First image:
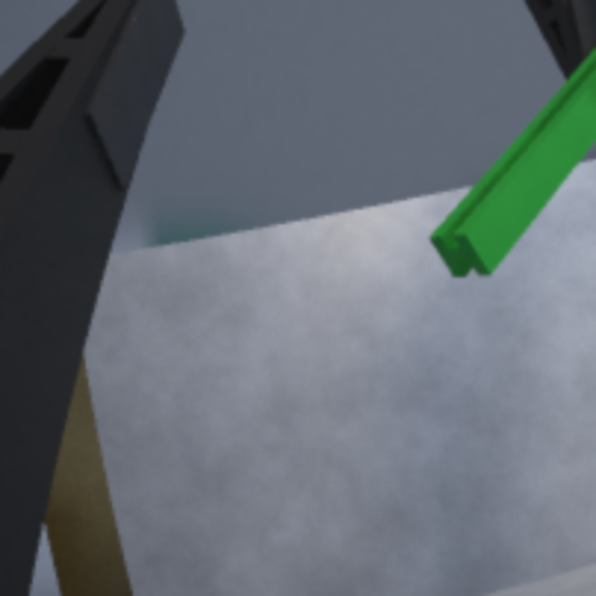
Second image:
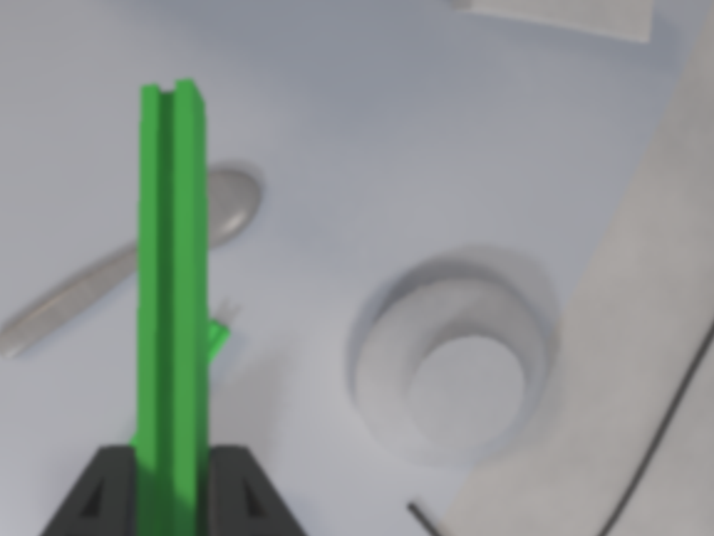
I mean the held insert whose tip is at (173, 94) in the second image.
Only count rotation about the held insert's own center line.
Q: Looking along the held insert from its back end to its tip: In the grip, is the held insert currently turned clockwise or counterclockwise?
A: counterclockwise

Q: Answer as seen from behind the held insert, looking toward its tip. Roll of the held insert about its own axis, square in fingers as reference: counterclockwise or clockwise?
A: counterclockwise
